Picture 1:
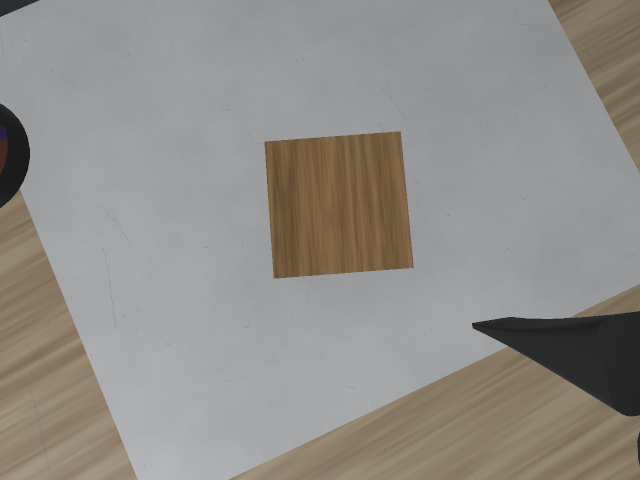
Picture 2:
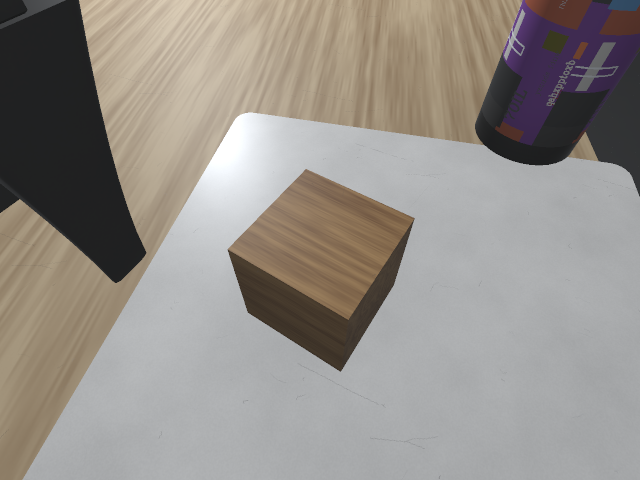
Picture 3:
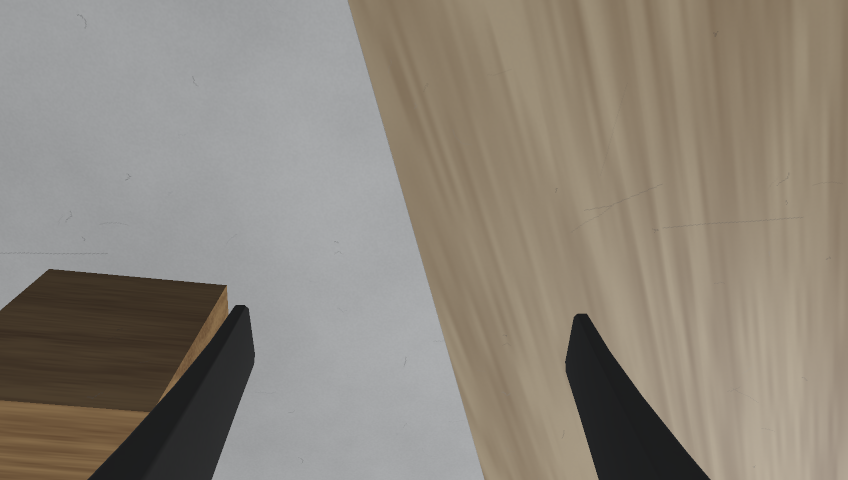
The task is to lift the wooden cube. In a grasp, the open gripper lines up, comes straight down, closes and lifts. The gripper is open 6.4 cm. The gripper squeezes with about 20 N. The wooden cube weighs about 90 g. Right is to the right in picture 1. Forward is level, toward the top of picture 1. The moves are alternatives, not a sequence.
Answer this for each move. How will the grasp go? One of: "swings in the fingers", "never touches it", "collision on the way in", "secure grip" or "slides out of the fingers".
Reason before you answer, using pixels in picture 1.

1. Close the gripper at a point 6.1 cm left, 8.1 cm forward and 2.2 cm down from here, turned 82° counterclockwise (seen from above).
Open fingertips: [262, 204] and [410, 202]
Their height above the table: 3.3 cm
Way in: clear.
The fingers overlap it by 2.0 cm from their tips.
Width at the pads: 5.3 cm
Once gripped, the pads press on it head-on.
Weight: about 90 g
Center of mass: [335, 213], 0.4 cm horizontally from the middle of where it's gripped
The pads can hold that.
Answer: secure grip

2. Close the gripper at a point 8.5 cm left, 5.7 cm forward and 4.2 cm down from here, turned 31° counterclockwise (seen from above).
Open fingertips: [242, 208] and [327, 311]
Their height above the table: 1.3 cm
Way in: clear.
The fingers overlap it by 4.0 cm from their tips.
They meet a corner or a slope.
That's too steep for friction to hold.
Answer: slides out of the fingers

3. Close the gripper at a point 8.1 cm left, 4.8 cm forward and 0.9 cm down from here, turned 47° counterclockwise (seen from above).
Open fingertips: [220, 235] and [354, 324]
Their height above the table: 4.6 cm
Way in: clear.
The fingers overlap it by 0.7 cm from their tips.
They meet a corner or a slope.
That's too steep for friction to hold.
Answer: slides out of the fingers
